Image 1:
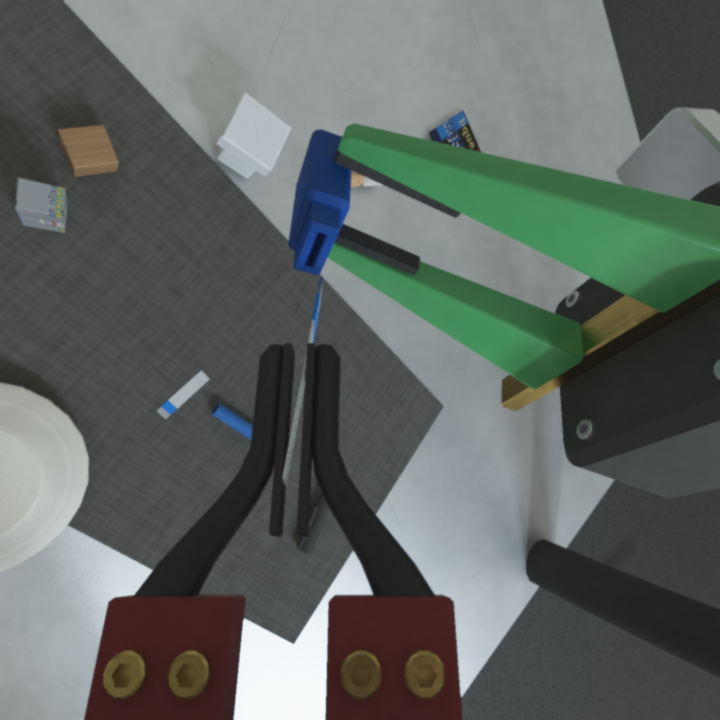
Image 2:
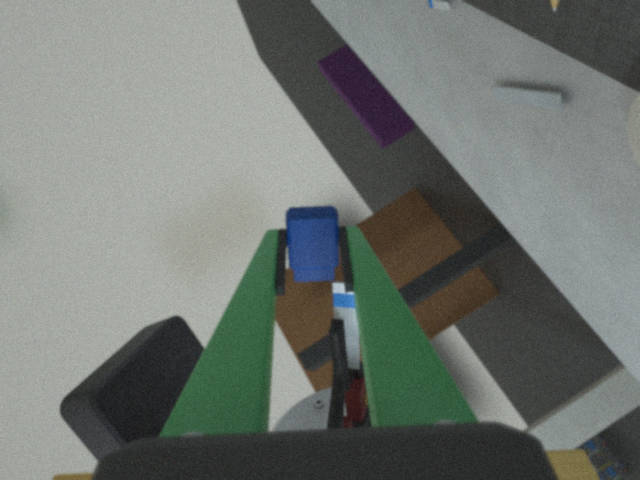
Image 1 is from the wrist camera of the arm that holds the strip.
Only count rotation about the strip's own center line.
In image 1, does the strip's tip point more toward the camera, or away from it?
away
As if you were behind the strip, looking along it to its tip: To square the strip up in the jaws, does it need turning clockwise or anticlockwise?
anticlockwise
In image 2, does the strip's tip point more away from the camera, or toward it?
toward
